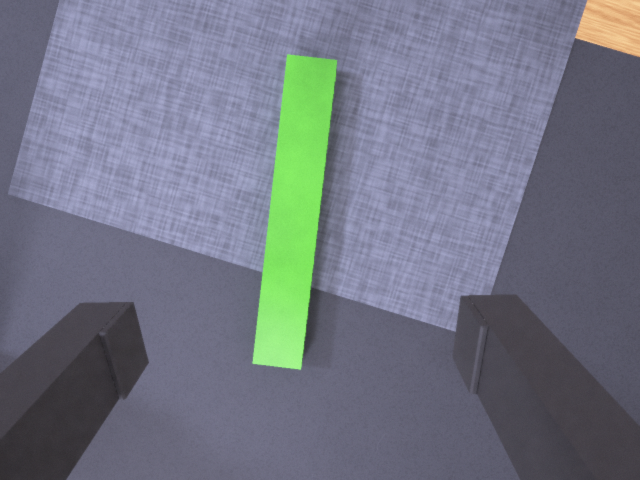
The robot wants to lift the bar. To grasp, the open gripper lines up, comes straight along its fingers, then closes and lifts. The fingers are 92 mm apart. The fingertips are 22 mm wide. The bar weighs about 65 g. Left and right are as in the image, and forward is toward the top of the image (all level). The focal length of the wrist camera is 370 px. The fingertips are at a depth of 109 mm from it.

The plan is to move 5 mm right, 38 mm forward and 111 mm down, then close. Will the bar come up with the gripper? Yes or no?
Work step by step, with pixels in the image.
Open fingertips: (242, 214) and (398, 210)
Their height above the table: 11 mm
Way in: clear.
The fingers overlap it by 8 mm from their tips.
Width at the pads: 29 mm
Once gripped, the pads press on it head-on.
Weight: about 65 g
Center of mass: (295, 214)
The pads can hold that.
Answer: Yes

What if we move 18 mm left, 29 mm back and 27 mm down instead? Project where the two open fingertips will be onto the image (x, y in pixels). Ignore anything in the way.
(131, 389) and (379, 386)

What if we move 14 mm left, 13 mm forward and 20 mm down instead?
(130, 278) and (394, 273)
